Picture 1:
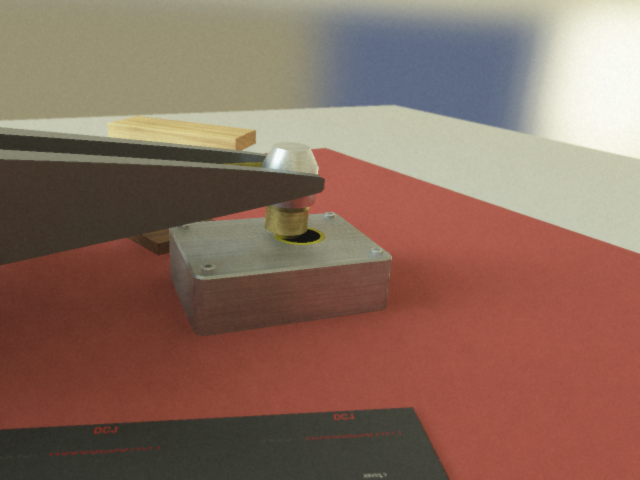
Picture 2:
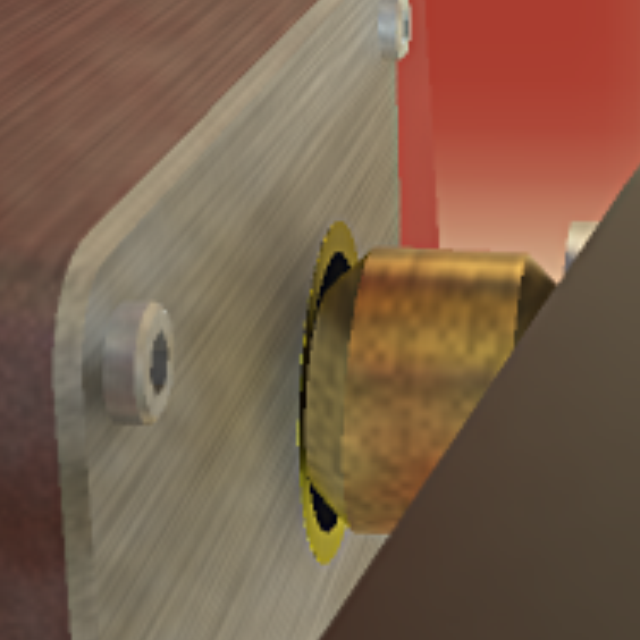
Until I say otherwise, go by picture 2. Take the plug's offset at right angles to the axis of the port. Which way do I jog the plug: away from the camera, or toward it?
away

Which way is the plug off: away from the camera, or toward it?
toward

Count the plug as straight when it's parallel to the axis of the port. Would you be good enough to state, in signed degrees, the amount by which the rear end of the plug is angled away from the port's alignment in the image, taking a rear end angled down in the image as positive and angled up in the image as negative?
+2°

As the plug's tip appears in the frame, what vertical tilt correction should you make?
Tip tilted down

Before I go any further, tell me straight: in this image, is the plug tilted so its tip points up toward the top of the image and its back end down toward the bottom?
Yes
